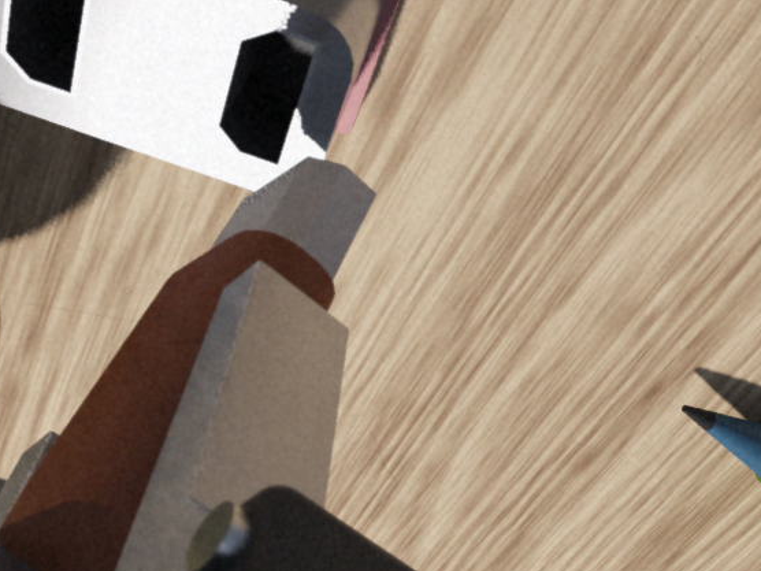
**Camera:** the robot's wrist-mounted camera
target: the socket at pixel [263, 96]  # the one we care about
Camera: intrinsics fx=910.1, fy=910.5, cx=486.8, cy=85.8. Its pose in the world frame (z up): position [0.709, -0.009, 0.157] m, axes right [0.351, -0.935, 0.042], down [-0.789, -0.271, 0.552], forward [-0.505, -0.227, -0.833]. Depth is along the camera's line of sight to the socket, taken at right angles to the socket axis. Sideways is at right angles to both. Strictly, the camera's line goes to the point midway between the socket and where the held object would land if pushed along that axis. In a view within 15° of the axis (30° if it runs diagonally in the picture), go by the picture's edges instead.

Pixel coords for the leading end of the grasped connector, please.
[301, 199]
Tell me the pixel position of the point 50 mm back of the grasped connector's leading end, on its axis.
[108, 524]
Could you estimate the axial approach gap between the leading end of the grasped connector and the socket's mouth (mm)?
16 mm
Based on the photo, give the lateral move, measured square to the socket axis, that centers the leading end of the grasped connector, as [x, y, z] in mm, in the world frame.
[4.2, 11.5, -1.5]
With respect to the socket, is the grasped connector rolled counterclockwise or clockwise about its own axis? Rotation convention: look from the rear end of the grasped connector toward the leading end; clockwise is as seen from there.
clockwise
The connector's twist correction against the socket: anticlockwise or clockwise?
The twist correction is anticlockwise.
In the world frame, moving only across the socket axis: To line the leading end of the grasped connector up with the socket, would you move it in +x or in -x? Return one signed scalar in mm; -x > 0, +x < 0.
-4
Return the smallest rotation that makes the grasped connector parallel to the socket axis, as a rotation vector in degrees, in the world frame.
[7, 10, -1]
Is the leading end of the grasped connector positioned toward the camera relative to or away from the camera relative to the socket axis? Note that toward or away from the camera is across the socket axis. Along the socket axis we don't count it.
away
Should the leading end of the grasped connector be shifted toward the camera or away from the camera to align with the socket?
toward
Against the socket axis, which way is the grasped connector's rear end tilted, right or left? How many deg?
left, 6 deg
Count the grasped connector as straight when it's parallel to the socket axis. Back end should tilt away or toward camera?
toward
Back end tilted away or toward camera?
away
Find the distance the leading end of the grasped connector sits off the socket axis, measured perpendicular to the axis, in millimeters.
12 mm
